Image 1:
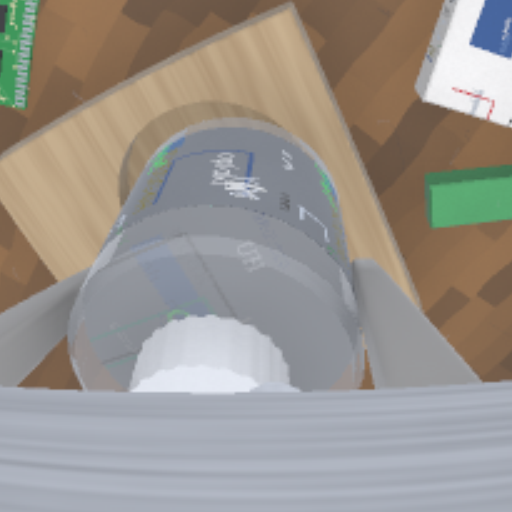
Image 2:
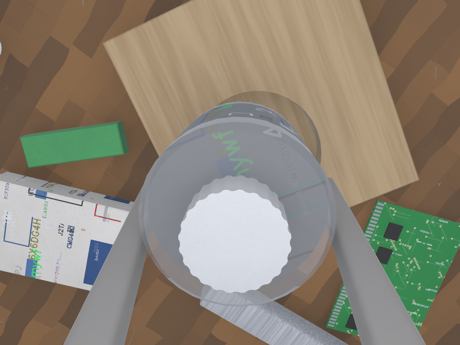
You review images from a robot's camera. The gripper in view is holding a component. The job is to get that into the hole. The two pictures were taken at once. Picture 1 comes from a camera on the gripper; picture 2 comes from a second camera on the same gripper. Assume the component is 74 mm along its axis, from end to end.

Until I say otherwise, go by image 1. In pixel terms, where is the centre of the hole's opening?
(215, 199)
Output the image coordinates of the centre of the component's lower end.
(236, 213)
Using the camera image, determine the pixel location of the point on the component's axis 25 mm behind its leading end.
(228, 263)
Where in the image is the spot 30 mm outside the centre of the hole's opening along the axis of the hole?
(198, 256)
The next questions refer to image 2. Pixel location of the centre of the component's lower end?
(240, 165)
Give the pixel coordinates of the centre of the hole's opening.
(256, 156)
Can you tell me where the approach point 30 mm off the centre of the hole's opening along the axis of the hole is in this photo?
(261, 173)
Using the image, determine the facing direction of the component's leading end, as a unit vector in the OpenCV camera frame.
[0.04, -0.27, 0.96]
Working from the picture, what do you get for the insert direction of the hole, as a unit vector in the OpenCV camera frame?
[0.01, -0.25, 0.97]
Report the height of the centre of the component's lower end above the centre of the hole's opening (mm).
11.6
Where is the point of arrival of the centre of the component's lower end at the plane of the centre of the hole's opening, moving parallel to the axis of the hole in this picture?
(240, 159)
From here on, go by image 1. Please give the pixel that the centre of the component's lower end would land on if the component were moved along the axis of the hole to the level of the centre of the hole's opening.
(241, 193)
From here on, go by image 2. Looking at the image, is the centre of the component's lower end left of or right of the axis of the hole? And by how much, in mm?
7.5 mm left
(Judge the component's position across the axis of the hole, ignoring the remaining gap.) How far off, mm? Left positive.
7.5 mm
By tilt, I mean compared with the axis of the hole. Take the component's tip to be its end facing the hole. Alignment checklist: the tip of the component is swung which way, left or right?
right
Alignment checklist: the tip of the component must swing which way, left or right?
left
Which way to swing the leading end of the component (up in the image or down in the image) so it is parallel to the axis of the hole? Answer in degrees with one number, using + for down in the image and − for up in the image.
1
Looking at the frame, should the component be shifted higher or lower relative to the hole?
Higher
